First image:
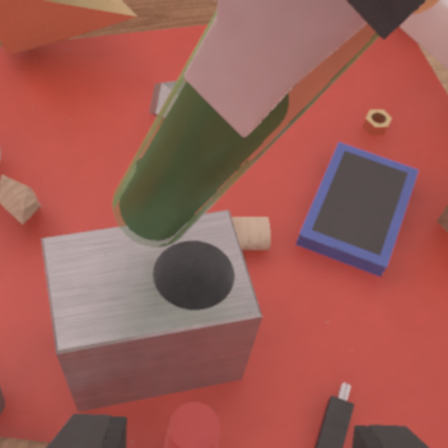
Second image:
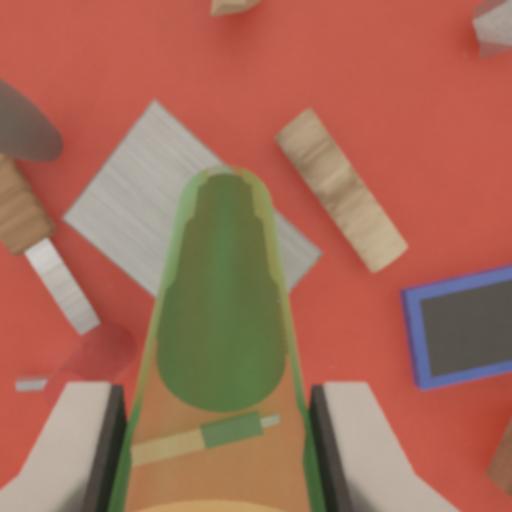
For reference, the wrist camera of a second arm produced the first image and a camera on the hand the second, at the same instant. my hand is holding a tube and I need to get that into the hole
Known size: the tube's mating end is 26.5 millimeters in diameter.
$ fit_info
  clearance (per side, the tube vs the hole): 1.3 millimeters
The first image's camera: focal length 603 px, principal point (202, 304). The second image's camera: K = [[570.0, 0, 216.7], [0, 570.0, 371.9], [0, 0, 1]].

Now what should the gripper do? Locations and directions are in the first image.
Tilt the tube's back end 17 degrees left and 14 degrees away from the camera, pivoting on its tip. Move the tube 15.2 mm right and 10.6 mm towards the camera. Then push it straight in.
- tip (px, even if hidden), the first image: (151, 210)
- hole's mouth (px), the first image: (193, 274)
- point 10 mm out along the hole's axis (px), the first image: (195, 259)
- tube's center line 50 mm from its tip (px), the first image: (205, 138)
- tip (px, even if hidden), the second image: (224, 212)
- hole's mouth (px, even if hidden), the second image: (224, 275)
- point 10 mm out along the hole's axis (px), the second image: (225, 277)
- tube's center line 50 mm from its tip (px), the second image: (222, 297)
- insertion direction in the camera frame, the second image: [0.00, -0.23, 0.97]
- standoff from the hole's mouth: 22.3 mm
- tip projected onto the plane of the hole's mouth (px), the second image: (223, 215)
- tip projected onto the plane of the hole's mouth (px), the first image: (152, 247)
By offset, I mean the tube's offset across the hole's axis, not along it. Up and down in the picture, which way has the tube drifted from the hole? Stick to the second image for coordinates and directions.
Up
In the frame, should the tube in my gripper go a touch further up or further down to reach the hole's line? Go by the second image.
down
